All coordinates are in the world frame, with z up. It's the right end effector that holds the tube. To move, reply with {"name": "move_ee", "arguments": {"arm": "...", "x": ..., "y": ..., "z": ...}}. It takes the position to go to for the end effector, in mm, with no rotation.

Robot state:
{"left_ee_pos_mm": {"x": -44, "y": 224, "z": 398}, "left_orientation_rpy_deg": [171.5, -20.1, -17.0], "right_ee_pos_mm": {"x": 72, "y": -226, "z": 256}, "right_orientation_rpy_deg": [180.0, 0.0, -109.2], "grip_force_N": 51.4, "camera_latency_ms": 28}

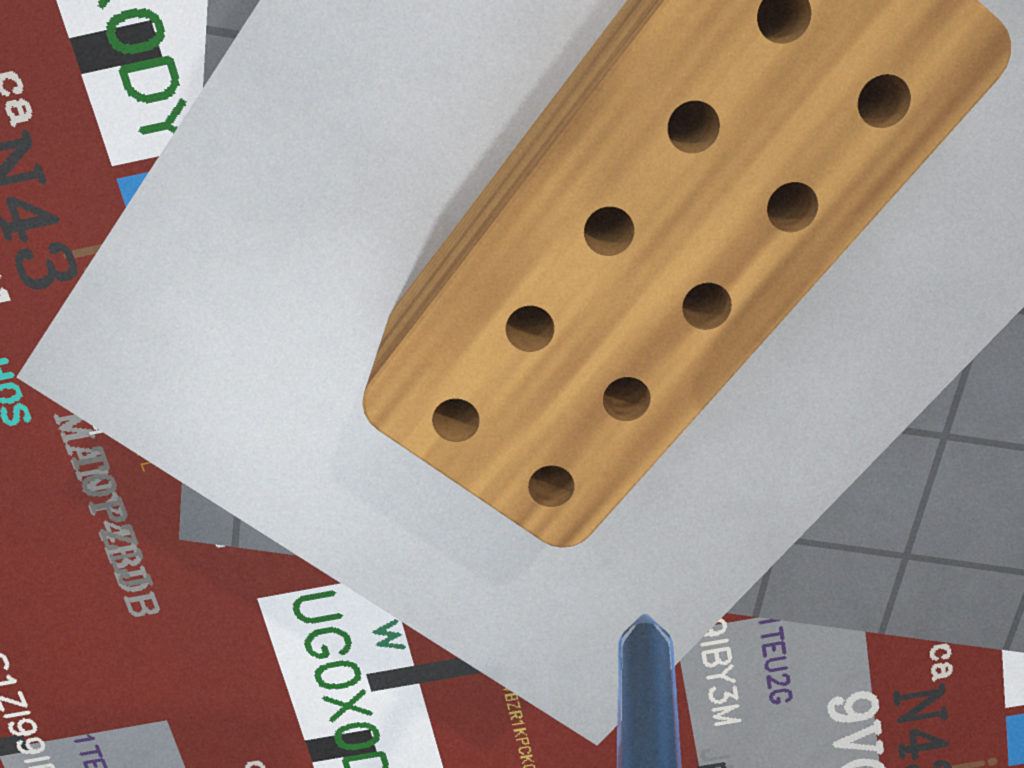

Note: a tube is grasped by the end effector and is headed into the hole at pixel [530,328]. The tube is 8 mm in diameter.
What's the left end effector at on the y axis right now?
224 mm

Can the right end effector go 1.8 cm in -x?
{"name": "move_ee", "arguments": {"arm": "right", "x": 54, "y": -226, "z": 256}}
